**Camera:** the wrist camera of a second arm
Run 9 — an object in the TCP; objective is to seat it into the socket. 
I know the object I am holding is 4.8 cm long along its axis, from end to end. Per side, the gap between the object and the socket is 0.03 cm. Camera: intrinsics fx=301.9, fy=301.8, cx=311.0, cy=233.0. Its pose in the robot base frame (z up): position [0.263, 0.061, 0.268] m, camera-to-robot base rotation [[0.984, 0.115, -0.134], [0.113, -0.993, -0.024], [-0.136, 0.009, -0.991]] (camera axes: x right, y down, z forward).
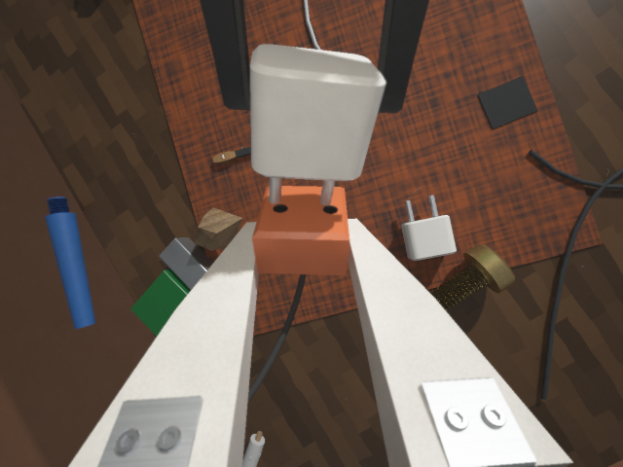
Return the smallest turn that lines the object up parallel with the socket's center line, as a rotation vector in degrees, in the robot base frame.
[-3, -5, 6]
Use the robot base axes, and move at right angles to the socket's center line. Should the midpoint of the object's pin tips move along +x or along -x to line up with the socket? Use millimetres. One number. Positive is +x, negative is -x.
2.0
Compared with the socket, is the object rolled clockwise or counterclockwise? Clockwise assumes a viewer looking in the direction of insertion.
Counterclockwise
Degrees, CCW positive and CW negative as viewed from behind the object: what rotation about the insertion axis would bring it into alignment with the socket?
-8°
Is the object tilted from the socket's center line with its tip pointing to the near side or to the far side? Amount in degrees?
Far side, 4 deg
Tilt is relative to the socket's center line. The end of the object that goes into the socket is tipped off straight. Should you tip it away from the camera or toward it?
toward
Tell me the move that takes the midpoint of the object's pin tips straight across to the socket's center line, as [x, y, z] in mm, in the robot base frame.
[2.0, -0.1, 0.1]
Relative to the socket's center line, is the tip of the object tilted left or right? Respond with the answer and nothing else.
Left
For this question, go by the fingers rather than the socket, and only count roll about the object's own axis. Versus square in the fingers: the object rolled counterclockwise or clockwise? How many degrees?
Counterclockwise, 9 deg
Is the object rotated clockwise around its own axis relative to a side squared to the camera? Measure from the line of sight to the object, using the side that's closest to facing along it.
No
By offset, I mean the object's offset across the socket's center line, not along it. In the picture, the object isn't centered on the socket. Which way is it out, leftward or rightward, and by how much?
Leftward, 1.9 mm
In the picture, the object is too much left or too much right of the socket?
Too much left
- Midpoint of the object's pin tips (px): (300, 202)
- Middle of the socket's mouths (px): (305, 209)
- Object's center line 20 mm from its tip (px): (306, 154)
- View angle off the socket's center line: 55 deg
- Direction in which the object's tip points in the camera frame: [-0.12, 0.72, 0.68]
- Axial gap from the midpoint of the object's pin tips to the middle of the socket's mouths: 2.7 mm
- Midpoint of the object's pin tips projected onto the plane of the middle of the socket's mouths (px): (300, 208)
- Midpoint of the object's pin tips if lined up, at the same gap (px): (305, 203)
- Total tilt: 8 deg
